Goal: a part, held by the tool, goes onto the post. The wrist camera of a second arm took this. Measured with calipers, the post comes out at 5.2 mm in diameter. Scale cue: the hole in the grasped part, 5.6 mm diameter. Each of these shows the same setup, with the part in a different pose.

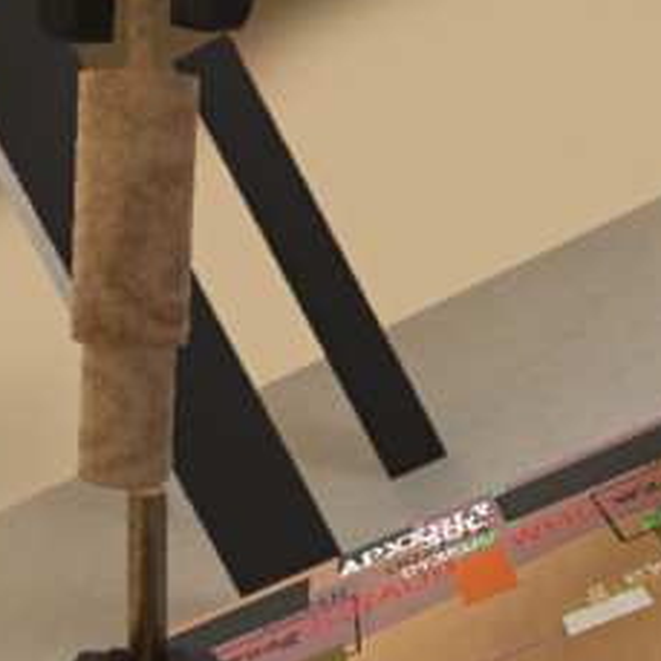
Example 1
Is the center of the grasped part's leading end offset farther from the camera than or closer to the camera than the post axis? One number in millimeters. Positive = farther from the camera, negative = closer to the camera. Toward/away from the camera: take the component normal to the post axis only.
-2.6
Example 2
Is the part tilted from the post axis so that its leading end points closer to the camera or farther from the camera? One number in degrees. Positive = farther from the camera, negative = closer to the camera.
-1
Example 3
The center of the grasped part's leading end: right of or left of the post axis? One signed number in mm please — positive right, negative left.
-2.9
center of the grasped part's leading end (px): (123, 476)

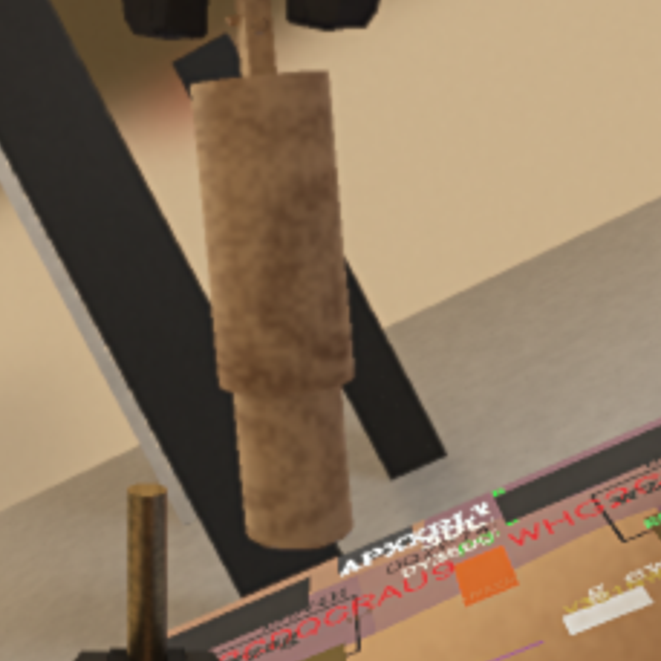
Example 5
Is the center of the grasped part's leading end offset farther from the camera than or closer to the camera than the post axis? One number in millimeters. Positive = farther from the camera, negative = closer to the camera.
-16.8
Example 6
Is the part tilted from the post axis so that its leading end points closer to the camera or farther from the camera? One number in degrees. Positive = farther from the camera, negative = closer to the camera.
1
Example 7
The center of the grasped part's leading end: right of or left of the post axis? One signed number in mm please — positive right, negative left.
17.9
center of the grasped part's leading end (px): (299, 530)

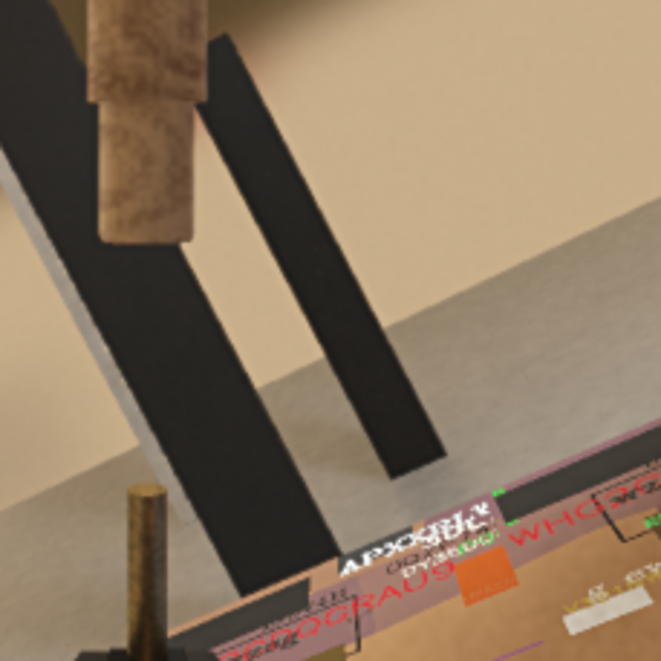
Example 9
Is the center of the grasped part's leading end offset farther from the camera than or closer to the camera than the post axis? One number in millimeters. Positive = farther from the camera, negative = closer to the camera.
0.0
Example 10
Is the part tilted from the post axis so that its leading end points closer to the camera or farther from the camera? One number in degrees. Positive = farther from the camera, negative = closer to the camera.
0
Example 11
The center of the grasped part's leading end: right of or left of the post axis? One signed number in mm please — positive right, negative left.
0.0
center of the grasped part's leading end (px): (147, 240)
